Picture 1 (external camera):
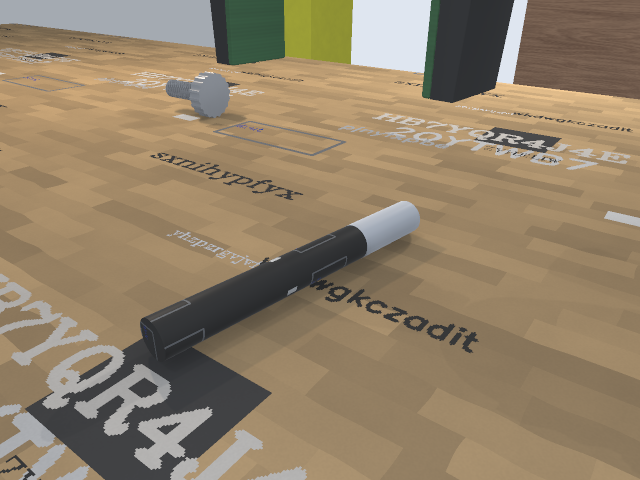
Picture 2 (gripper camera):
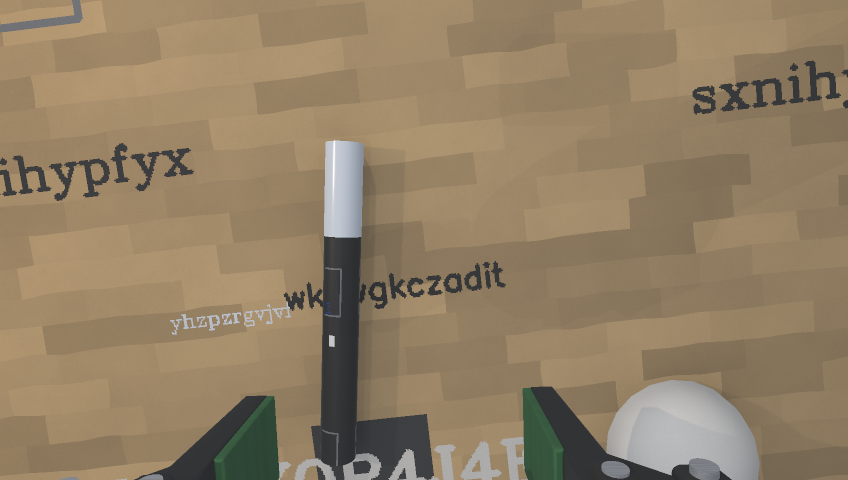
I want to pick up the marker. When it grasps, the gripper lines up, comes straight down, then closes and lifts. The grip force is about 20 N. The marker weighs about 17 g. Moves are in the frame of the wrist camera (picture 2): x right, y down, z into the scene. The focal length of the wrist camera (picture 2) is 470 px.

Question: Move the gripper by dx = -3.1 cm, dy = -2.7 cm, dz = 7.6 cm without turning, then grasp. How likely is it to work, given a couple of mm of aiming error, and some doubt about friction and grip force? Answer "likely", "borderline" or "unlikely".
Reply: borderline
